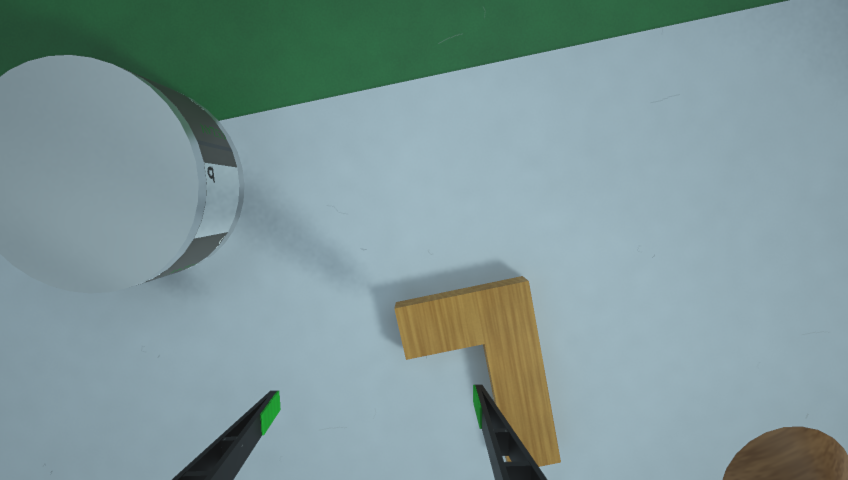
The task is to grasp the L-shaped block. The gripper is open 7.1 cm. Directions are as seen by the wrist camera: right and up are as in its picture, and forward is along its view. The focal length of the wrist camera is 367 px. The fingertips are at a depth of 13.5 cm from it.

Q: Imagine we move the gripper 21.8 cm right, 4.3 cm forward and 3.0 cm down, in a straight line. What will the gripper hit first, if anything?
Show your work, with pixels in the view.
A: Path of the gripper's tip: (376, 397) to (835, 420)
Height above the table: 4.3 cm to 0.6 cm
Nothing is in the way.
Answer: Nothing
